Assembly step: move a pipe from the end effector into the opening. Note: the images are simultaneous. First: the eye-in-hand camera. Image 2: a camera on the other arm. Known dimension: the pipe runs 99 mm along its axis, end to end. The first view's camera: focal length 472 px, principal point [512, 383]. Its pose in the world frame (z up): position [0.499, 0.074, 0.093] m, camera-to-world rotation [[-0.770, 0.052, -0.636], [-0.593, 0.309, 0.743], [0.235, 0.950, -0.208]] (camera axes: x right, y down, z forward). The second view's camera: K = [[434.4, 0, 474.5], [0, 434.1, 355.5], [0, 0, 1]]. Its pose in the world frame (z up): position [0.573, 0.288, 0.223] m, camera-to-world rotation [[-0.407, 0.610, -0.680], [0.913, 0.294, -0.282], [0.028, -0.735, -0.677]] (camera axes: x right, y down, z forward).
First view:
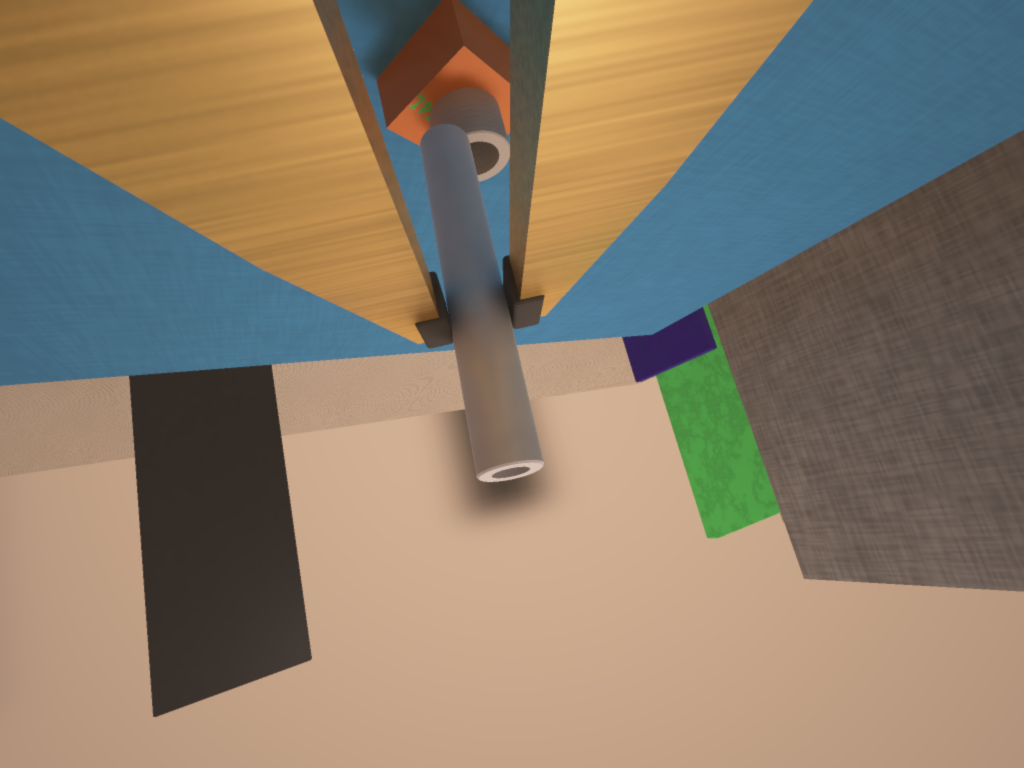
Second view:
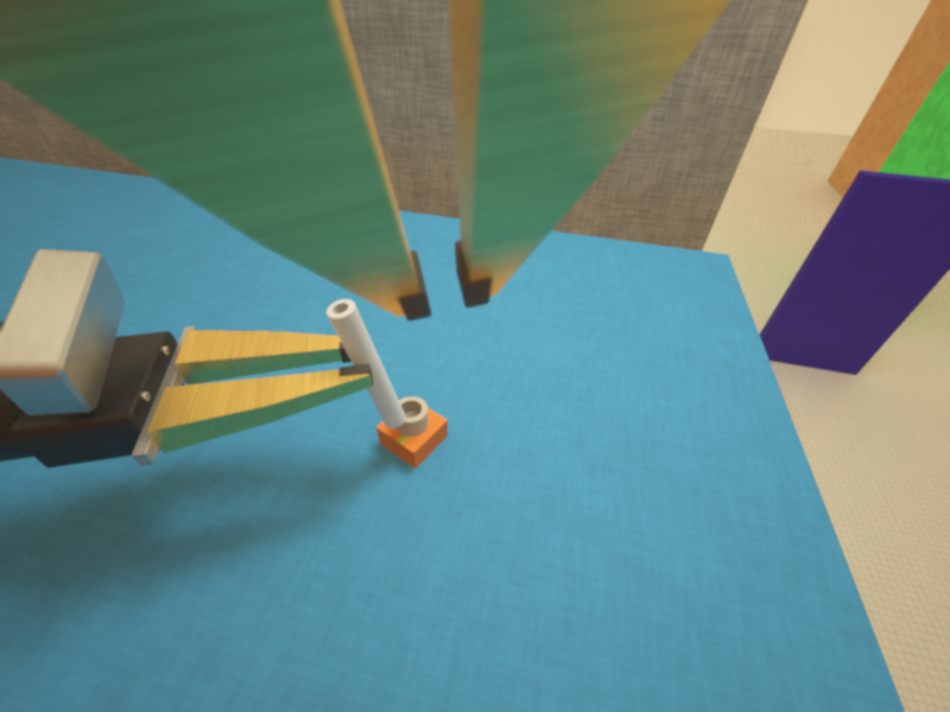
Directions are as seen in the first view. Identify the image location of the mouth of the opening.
[475, 159]
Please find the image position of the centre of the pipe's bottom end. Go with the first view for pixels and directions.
[445, 146]
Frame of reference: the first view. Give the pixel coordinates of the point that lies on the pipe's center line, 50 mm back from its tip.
[473, 284]
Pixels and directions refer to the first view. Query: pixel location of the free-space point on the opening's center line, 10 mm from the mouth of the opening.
[482, 186]
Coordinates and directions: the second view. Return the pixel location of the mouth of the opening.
[410, 408]
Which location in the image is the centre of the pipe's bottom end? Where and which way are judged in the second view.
[394, 419]
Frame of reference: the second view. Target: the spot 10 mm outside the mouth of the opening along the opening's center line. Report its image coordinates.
[409, 399]
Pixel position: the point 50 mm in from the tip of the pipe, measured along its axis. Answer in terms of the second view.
[371, 371]
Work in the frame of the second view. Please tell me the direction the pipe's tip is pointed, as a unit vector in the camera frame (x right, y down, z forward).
[0.14, 0.67, 0.72]
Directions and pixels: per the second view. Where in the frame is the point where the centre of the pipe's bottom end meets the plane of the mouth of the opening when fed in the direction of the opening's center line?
[395, 421]
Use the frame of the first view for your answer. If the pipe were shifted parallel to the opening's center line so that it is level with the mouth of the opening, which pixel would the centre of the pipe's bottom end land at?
[443, 139]
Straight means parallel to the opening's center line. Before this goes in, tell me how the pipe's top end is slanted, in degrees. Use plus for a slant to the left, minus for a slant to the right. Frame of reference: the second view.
+11°
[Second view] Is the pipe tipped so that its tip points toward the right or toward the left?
Its tip points toward the right.
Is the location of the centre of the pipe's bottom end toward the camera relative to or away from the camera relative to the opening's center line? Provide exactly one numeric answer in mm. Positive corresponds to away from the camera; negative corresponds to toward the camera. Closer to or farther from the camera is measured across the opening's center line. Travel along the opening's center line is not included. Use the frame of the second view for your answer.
-9
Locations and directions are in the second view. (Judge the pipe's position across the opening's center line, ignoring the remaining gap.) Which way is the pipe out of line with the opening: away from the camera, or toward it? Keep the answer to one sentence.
It is out of line toward the camera.
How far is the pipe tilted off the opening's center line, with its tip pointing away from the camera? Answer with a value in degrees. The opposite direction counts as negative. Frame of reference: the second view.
2
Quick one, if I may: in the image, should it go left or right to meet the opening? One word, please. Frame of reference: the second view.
right
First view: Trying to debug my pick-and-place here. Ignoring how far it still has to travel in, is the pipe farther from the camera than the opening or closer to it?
Closer
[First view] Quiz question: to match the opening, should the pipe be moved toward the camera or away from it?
Away from it
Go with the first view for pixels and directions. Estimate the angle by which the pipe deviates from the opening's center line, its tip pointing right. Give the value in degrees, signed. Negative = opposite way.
1
